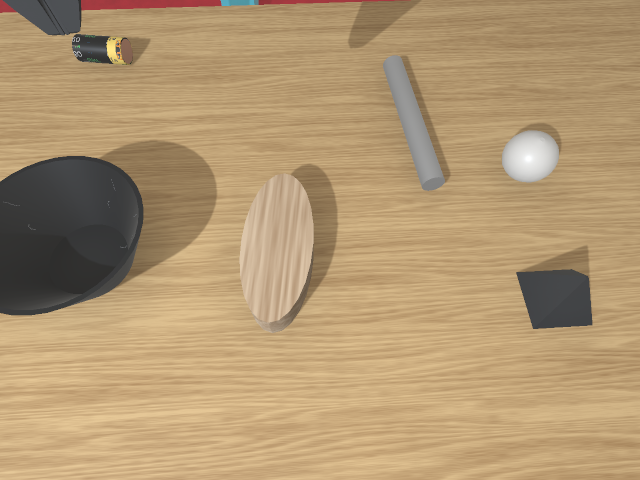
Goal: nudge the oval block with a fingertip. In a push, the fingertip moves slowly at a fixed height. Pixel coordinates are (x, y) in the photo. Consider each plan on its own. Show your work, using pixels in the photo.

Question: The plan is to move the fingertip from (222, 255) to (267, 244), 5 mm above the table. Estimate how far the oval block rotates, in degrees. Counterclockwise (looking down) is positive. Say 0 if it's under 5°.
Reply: Center of mass: (278, 249)
Looking along the push, its line passes 12 mm left of the center of mass.
Pushing on the left turns it clockwise.
Answer: -15

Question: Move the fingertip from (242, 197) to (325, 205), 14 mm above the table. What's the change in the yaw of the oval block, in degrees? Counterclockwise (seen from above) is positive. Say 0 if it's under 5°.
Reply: Center of mass: (278, 249)
Looking along the push, its line passes 44 mm left of the center of mass.
Pushing on the left turns it clockwise.
Answer: -41
